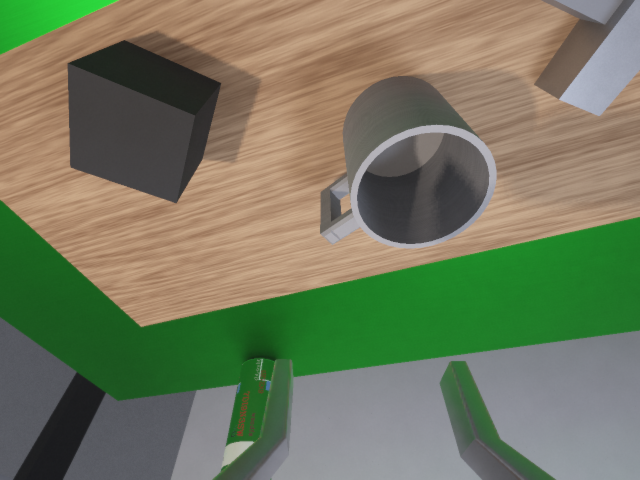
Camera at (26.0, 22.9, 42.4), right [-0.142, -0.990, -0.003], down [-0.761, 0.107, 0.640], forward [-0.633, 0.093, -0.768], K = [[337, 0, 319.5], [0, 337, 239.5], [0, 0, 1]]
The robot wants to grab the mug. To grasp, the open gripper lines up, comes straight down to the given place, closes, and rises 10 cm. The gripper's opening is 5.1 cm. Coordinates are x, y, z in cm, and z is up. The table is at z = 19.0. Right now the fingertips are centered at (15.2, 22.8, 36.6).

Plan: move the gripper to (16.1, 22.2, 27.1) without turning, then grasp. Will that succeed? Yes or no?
Yes

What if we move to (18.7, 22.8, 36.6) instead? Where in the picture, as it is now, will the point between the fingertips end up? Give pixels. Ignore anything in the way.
(362, 307)

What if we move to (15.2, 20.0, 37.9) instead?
(469, 408)
